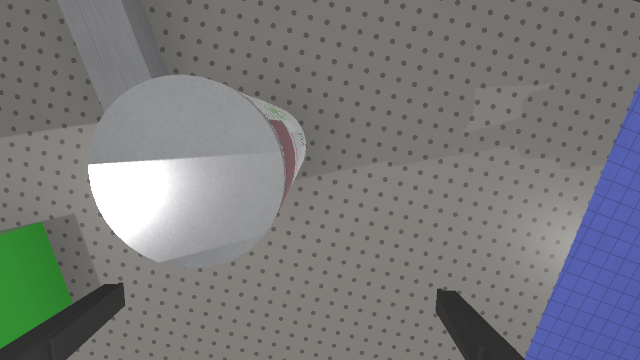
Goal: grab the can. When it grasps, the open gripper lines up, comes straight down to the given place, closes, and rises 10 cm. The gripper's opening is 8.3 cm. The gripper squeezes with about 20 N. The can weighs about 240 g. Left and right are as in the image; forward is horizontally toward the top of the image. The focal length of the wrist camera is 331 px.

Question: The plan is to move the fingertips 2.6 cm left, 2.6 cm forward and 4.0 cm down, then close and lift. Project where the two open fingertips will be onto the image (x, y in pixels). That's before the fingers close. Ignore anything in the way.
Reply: (110, 174) and (332, 178)

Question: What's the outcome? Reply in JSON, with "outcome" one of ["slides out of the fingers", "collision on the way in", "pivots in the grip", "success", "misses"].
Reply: {"outcome": "success"}

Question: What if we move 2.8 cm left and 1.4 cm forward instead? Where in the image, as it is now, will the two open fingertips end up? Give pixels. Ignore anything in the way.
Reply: (10, 242) and (330, 248)

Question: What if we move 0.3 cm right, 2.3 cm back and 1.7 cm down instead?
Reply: (172, 333) and (423, 338)
